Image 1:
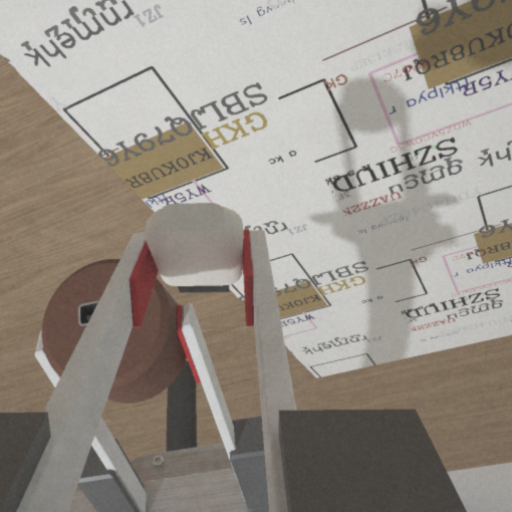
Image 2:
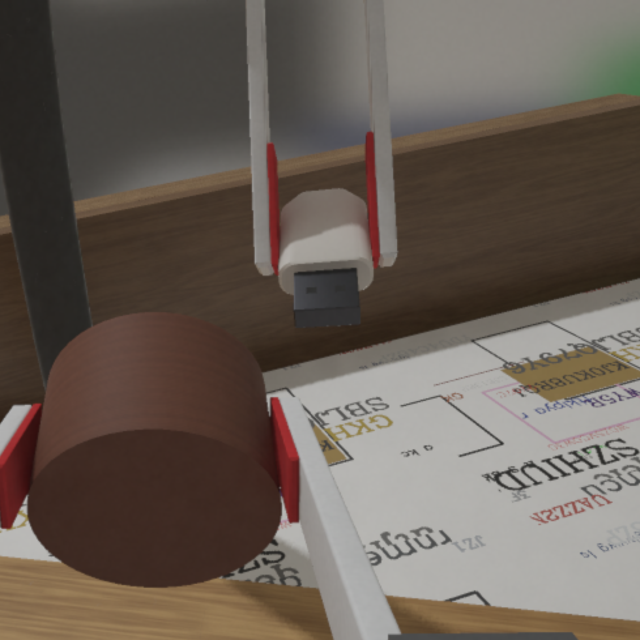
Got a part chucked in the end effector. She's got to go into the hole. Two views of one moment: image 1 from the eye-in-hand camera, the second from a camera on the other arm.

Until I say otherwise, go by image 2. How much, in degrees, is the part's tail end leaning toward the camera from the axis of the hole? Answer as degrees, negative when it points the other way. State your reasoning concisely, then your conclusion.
Leading end at (326, 318)
30 mm back along its center line: (323, 226)
If it were straight, that would be at (304, 232)
The difference has a component of 4.0 px toward the camera
At about 4.01 px/mm, that's 4.0 / 4.01 = 1.0 mm
Its tail end leans asin(1.0 / 30) = 2° that way, so its leading end points away from the camera
Answer: 2
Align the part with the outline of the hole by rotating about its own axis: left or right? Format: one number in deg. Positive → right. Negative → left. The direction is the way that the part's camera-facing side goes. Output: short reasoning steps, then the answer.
Across its leading end, its midline runs from (294, 319) to (360, 316)
Matched to the hole, that would run from (294, 316) to (360, 319)
So it's rolled about 8° left
Answer: 8
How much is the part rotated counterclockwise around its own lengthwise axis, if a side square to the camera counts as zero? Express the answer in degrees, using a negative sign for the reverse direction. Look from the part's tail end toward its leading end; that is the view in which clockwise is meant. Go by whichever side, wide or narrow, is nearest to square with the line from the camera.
-1
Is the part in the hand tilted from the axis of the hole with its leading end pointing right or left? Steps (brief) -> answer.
Leading end at (326, 318)
30 mm back along its center line: (323, 226)
If it were straight, that would be at (304, 232)
The difference has a component of 19.1 px right
At about 4.75 px/mm, that's 19.1 / 4.75 = 4.0 mm
Its tail end leans asin(4.0 / 30) = 8° that way, so its leading end points left
Answer: left
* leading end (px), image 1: (204, 283)
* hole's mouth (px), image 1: (102, 311)
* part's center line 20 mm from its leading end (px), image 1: (199, 255)
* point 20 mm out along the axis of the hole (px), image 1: (73, 288)
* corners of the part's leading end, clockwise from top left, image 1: (179, 275), (229, 274), (229, 292), (179, 293)
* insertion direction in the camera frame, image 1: [0.18, 0.42, 0.89]
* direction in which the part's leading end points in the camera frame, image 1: [0.05, 0.40, 0.92]
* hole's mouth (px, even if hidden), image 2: (157, 400)
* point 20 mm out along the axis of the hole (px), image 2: (158, 328)
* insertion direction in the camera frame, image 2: [-0.01, 0.66, -0.75]
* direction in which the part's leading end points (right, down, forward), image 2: [-0.14, 0.70, -0.70]
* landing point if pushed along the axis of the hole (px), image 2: (342, 377)
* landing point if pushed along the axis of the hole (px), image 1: (216, 303)
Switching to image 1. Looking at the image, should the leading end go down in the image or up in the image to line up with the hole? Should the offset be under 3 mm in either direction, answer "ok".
ok
